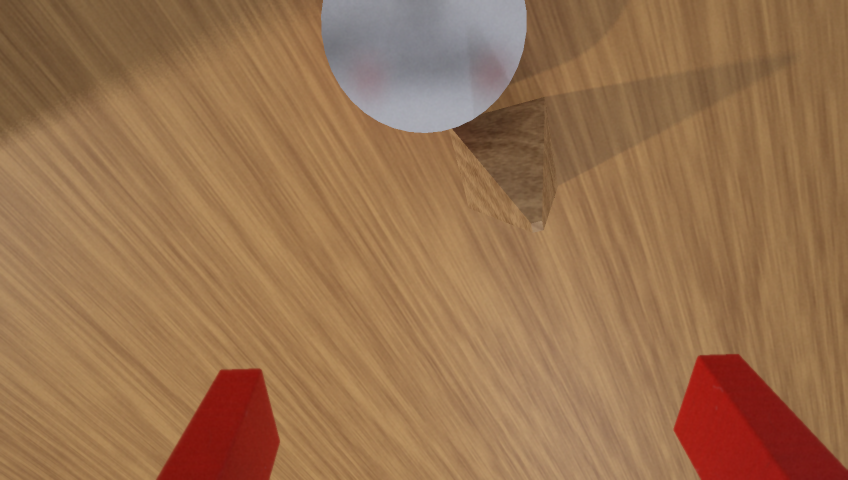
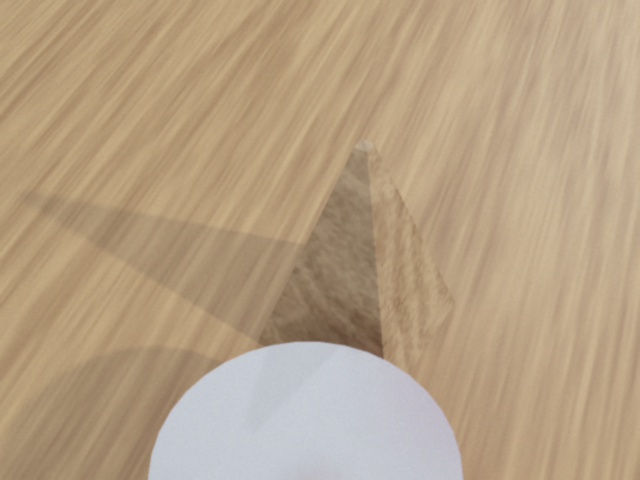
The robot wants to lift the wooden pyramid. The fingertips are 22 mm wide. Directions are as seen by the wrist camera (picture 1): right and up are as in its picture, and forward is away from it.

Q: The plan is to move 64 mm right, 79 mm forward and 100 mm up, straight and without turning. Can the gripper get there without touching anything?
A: Yes.
